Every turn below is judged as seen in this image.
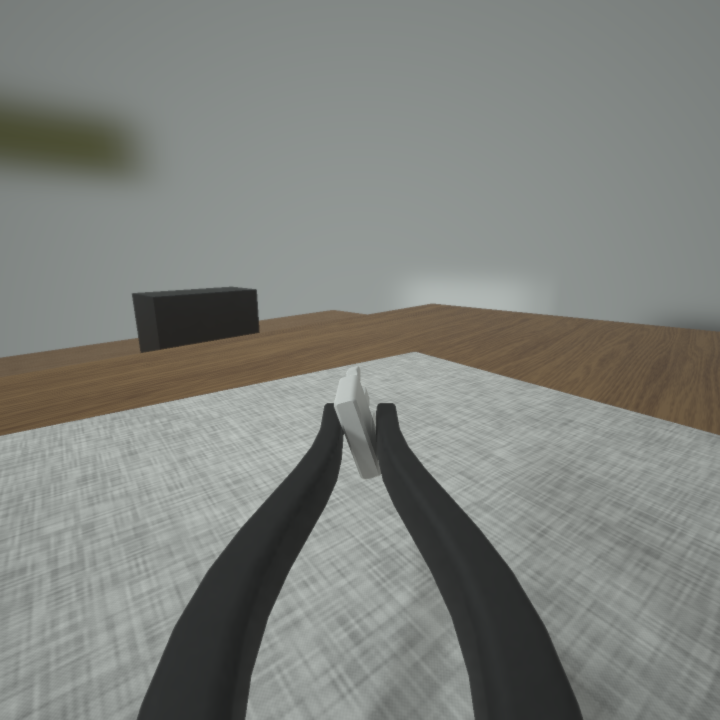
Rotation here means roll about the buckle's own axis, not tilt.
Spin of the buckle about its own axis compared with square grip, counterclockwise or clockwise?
Counterclockwise

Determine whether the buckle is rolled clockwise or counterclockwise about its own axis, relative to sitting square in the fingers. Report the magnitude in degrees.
18° counterclockwise

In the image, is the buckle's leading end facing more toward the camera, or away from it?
Away
